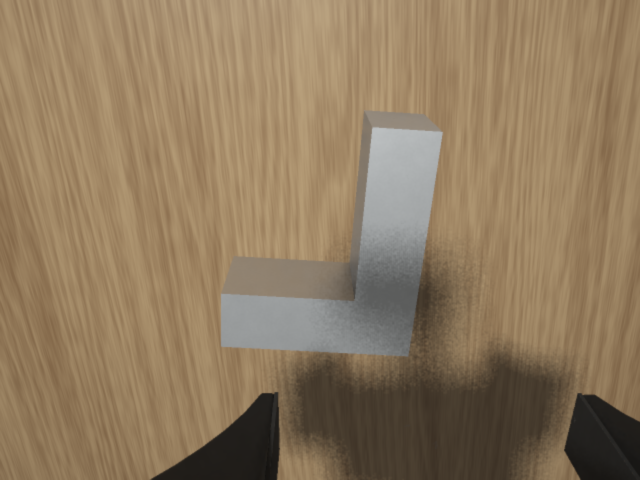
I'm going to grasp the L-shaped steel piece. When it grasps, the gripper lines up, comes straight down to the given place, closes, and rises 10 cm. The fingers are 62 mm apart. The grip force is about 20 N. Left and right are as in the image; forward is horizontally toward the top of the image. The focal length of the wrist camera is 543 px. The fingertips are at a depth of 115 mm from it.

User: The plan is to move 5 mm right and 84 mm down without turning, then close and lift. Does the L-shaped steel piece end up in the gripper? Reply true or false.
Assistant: false

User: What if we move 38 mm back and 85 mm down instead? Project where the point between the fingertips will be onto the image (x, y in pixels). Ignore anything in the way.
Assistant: (376, 346)

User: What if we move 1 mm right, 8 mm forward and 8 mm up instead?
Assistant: (438, 417)
